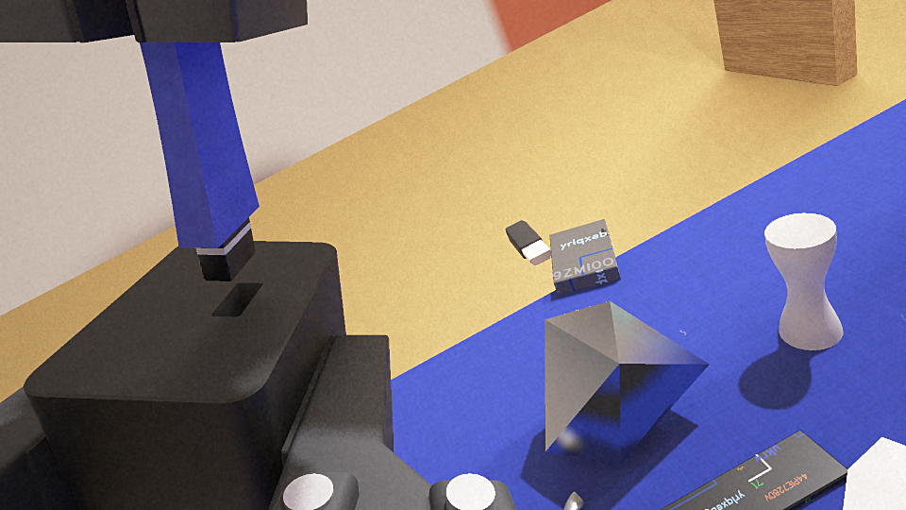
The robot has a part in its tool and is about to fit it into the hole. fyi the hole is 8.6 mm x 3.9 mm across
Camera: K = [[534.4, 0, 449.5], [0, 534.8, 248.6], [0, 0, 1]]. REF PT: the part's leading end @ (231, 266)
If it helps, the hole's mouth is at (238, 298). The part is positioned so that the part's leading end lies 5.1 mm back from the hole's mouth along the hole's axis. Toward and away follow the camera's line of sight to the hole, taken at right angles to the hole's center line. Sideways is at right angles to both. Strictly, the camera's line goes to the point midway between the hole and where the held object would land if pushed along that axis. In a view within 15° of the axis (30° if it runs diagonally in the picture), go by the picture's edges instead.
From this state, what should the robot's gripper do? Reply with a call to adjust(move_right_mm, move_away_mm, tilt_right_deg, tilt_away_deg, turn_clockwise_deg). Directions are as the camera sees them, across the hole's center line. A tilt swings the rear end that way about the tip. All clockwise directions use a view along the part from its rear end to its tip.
adjust(0.0, 0.0, 0, 0, 0)

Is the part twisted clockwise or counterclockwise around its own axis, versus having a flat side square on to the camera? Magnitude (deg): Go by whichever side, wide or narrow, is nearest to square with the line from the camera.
clockwise, 28 degrees
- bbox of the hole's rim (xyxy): [210, 282, 263, 316]
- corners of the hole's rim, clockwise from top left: (237, 282), (263, 283), (239, 316), (210, 316)
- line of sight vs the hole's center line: 61 degrees
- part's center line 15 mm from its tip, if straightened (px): (207, 156)
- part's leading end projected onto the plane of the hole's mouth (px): (238, 298)
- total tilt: 0 degrees
